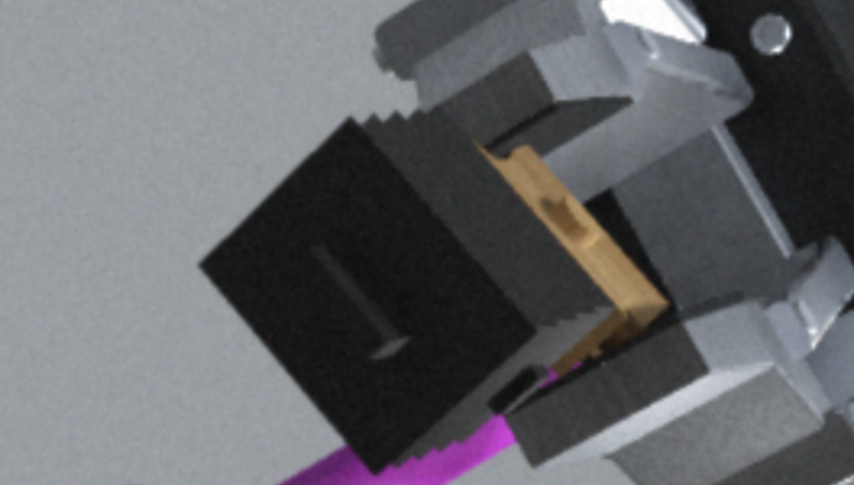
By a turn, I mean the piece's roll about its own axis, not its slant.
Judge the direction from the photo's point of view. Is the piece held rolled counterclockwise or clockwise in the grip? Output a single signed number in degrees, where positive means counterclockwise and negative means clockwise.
12
